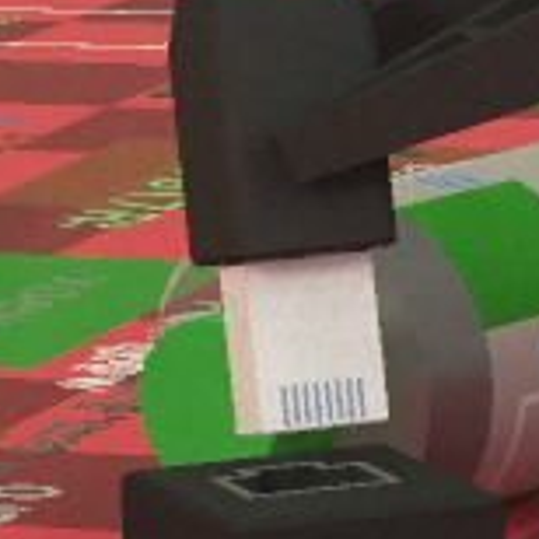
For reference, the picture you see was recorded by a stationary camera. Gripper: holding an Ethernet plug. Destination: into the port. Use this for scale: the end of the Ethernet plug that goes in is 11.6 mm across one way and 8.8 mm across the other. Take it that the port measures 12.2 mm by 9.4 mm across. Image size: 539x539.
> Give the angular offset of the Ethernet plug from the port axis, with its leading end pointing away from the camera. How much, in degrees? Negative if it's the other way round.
-11
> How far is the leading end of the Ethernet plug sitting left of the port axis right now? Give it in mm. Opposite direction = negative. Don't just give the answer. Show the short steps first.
Leading end at x=313, y=428, port at x=306, y=480
Gap along the axis ≈ 4.5 mm
Pushed straight in, it lands at x=314, y=479
Its miss has a component of 8.4 px right
Scale that way ≈ 11.58 px/mm
Offset = 8.4 / 11.58 = 0.7 mm
=> -0.7
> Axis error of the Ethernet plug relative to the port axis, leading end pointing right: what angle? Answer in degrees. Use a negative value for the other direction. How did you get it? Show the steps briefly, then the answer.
Leading end at x=313, y=428
30 mm back along its center line: x=275, y=84
If it were straight, that would be at x=303, y=86
The difference has a component of 28.7 px left
At about 11.65 px/mm, that's 28.7 / 11.65 = 2.5 mm
Its rear end leans asin(2.5 / 30) = 5° that way, so its leading end points right
=> 5
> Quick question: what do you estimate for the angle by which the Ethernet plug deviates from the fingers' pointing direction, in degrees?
71
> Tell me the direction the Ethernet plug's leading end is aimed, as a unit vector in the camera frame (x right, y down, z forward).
[0.11, 0.99, 0.01]
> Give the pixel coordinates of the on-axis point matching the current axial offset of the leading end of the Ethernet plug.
x=304, y=429
